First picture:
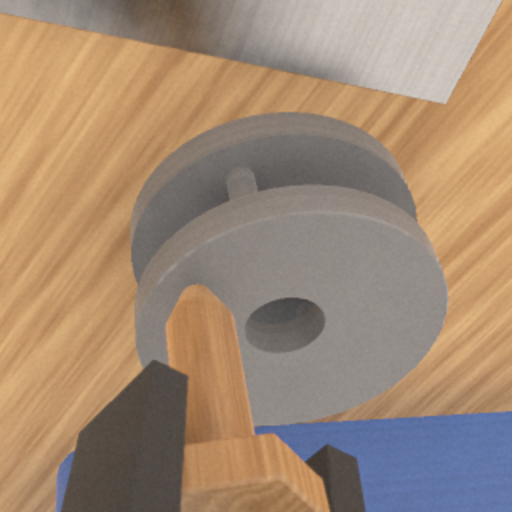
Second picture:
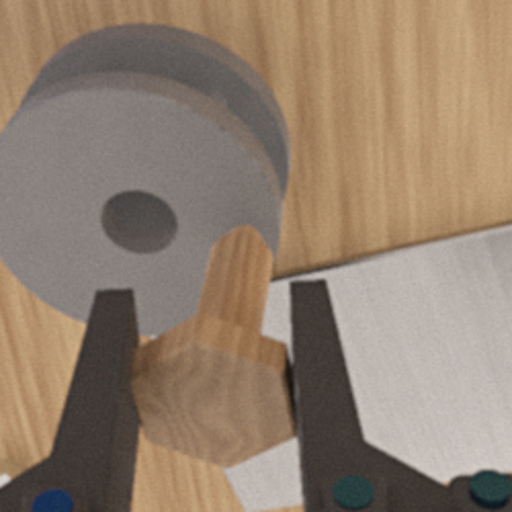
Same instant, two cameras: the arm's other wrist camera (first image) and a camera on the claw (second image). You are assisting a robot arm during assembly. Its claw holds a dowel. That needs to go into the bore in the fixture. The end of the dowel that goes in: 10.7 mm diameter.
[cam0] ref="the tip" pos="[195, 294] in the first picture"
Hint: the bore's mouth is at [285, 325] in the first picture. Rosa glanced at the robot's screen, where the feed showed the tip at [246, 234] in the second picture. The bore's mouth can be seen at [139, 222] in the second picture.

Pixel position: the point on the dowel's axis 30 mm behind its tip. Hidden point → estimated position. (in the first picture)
[219, 464]
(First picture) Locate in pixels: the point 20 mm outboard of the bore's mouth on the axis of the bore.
[307, 429]
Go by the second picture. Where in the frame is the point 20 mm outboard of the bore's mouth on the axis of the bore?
[113, 296]
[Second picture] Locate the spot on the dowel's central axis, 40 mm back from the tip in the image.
[211, 409]
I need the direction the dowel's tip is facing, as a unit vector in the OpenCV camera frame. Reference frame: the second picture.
[0.12, -0.54, 0.84]
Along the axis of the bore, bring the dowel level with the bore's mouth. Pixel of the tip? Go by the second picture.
[247, 228]
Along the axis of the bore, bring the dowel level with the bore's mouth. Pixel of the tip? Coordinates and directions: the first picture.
[194, 285]
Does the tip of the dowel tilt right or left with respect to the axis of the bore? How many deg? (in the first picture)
Left, 1.0°
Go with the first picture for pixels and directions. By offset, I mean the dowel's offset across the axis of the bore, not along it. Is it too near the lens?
Yes
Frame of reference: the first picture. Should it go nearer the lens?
No
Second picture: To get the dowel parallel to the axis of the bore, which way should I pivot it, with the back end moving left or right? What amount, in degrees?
0.0°
